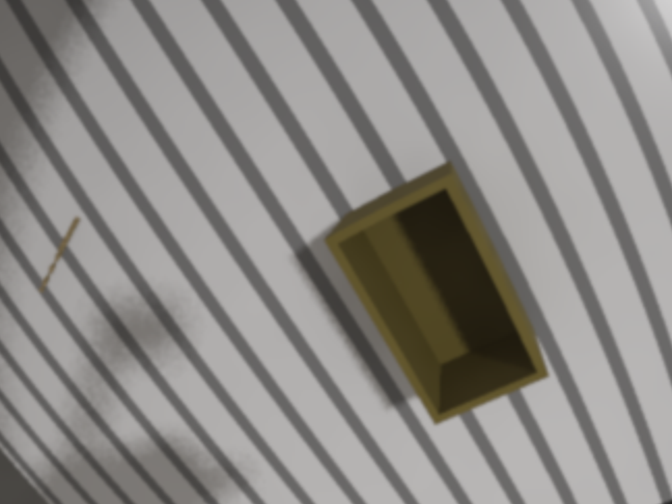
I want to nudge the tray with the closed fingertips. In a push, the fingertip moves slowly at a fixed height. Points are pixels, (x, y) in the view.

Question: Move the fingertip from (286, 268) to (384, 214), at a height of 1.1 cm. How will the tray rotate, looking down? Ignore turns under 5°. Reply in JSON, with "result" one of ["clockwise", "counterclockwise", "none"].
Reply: {"result": "clockwise"}
